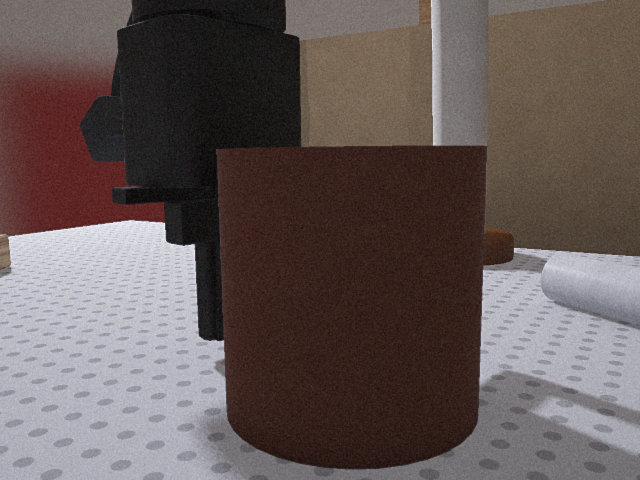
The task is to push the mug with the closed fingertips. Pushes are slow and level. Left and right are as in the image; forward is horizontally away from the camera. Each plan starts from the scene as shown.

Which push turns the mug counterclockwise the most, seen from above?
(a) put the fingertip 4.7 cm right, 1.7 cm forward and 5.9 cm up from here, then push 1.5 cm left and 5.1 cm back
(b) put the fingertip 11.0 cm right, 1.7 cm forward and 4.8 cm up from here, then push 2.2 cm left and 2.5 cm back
(a)

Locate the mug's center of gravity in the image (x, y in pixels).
[361, 296]

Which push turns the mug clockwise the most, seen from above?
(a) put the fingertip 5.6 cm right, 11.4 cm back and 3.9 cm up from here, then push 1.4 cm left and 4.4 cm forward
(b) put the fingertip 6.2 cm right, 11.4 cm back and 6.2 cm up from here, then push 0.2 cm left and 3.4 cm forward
(a)
